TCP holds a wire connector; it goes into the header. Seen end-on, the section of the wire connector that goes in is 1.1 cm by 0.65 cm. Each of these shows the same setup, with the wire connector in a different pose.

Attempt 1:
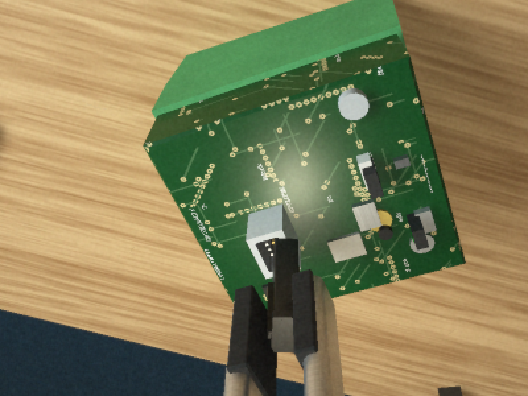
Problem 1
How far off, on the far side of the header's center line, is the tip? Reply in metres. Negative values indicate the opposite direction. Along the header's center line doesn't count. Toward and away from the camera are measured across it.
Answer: -0.0016

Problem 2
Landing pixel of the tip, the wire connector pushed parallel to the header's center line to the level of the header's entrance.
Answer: [285, 250]

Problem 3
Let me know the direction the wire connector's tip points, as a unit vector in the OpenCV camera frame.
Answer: [-0.02, -0.51, 0.86]

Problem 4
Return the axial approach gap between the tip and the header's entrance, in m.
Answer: 0.0006 m

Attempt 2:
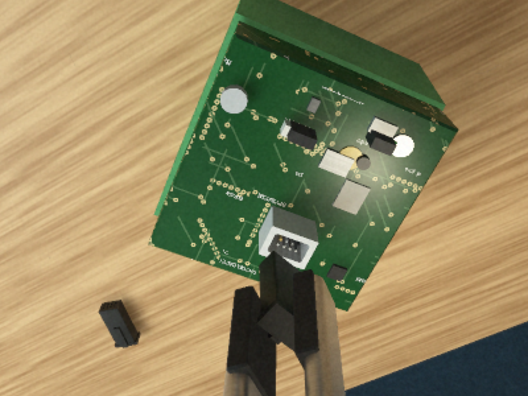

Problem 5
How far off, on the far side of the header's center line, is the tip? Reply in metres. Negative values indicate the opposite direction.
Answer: -0.0012

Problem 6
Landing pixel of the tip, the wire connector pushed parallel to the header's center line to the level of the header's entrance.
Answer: [279, 245]

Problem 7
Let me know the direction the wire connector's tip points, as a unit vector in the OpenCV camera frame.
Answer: [-0.07, -0.25, 0.97]

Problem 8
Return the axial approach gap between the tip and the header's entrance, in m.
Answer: 0.0112 m

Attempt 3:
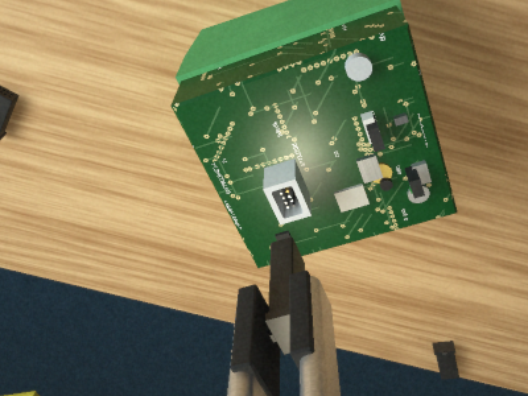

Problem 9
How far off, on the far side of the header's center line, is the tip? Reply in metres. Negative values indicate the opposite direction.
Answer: 0.0000

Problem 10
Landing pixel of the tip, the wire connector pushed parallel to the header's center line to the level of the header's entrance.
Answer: [287, 202]

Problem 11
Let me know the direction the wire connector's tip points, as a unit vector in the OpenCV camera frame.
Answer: [-0.01, -0.49, 0.87]

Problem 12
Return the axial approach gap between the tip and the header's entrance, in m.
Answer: 0.0229 m

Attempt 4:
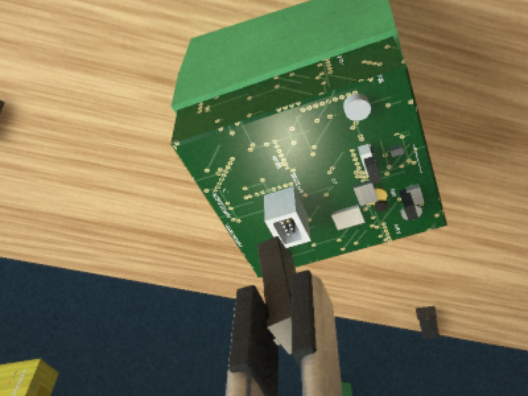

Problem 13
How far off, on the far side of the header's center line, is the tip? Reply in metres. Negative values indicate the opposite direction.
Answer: -0.0163

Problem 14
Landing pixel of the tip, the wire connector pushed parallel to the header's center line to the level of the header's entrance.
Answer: [272, 197]

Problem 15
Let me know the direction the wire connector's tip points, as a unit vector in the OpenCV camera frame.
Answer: [-0.17, -0.52, 0.83]

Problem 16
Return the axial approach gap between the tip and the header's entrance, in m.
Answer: 0.0216 m

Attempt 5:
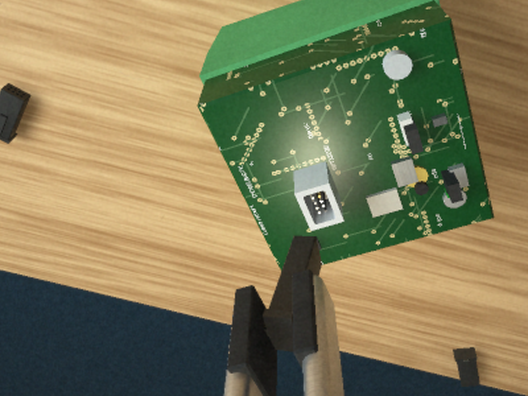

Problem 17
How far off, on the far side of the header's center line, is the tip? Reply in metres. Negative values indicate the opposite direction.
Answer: 0.0015

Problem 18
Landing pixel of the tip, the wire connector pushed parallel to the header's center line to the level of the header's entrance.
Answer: [306, 212]

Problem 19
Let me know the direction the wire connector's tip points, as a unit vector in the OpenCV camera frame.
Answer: [0.26, -0.55, 0.80]

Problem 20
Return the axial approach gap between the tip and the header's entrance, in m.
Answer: 0.0162 m

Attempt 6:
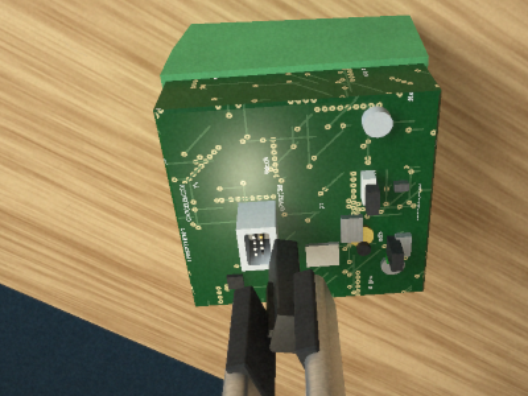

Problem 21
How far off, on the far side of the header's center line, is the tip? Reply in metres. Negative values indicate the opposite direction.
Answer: 0.0015

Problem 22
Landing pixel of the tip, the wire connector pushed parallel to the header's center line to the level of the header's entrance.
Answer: [282, 253]

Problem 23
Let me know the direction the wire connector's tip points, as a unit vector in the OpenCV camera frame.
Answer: [-0.05, -0.48, 0.87]

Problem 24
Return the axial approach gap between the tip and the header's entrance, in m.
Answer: 0.0003 m

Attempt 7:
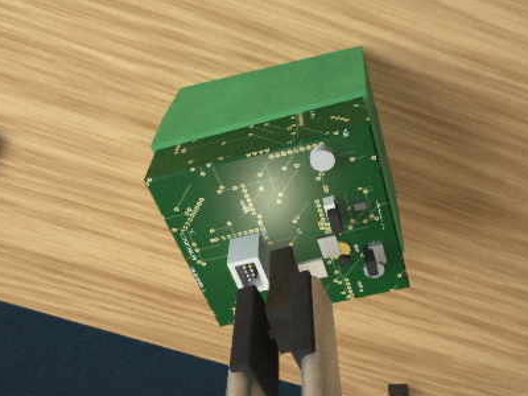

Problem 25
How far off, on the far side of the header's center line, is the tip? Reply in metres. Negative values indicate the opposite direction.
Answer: -0.0245

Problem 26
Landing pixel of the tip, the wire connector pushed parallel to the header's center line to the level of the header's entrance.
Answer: [285, 220]

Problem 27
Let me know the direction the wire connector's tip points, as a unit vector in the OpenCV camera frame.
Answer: [-0.02, -0.31, 0.95]

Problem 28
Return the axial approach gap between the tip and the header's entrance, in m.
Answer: 0.0192 m
